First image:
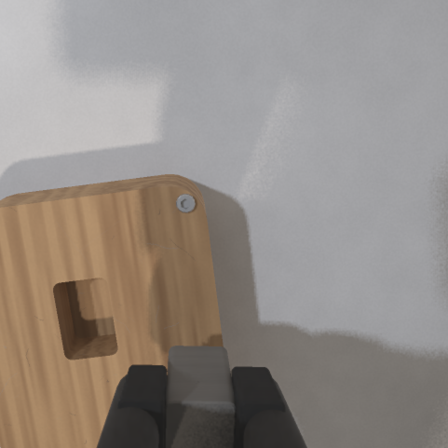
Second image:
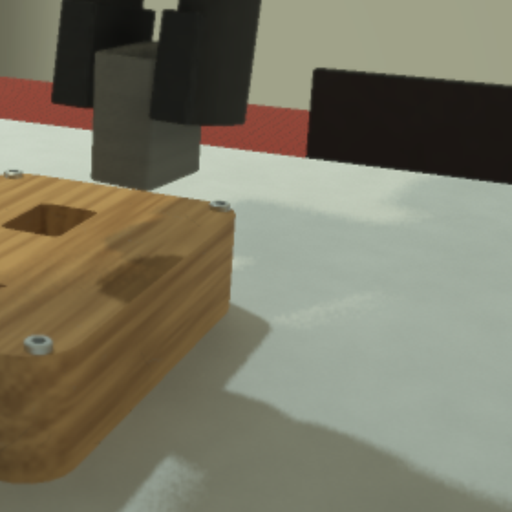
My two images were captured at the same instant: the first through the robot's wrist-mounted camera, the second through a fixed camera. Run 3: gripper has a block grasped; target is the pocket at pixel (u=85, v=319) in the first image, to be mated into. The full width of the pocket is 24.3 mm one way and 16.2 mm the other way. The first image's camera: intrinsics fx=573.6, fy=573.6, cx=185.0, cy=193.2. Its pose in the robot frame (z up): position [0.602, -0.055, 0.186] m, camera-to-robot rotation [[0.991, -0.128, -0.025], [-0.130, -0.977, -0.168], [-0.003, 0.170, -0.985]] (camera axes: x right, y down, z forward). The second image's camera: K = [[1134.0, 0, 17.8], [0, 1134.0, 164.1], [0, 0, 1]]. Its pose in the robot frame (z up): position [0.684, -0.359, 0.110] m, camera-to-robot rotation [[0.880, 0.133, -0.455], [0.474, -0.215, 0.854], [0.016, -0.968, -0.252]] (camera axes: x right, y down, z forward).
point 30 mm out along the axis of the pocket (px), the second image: (52, 101)
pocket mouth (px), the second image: (50, 219)
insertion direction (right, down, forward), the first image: [0.00, -0.17, 0.99]
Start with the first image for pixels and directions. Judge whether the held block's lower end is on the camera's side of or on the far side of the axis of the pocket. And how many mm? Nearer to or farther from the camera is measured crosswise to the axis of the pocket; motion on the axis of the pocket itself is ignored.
far side, 4.7 mm
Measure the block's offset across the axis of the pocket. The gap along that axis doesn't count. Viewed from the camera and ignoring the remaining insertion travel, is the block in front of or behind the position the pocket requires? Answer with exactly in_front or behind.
behind
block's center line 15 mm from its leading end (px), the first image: (198, 418)
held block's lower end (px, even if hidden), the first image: (197, 387)
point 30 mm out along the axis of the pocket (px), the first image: (64, 366)
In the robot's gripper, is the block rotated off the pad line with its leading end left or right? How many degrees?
0°
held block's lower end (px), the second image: (145, 175)
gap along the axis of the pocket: 19.3 mm
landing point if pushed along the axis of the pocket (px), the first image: (196, 354)
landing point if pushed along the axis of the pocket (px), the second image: (141, 257)
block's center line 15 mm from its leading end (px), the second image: (148, 109)
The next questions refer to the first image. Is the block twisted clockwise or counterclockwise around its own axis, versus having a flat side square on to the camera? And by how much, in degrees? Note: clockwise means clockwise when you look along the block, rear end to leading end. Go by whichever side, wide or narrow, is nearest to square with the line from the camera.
clockwise, 3°
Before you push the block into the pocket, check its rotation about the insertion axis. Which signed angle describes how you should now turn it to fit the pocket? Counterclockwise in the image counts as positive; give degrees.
+9°
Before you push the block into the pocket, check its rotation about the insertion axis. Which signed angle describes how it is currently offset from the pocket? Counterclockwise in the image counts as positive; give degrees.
-9°
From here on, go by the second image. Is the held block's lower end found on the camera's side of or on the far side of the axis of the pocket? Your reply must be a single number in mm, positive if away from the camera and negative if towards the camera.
-26.5
